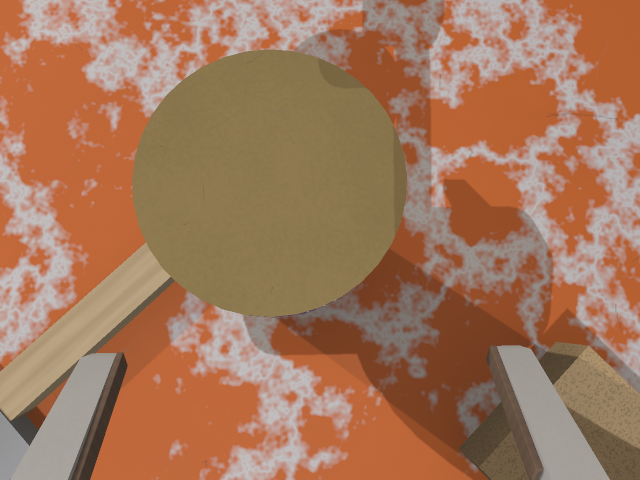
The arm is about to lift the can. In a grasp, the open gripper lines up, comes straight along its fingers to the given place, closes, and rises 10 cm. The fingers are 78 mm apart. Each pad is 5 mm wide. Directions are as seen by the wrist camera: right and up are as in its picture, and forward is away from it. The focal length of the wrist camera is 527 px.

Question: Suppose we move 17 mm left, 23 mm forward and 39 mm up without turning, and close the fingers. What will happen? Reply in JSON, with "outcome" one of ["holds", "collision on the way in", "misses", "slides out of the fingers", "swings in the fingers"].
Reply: {"outcome": "holds"}
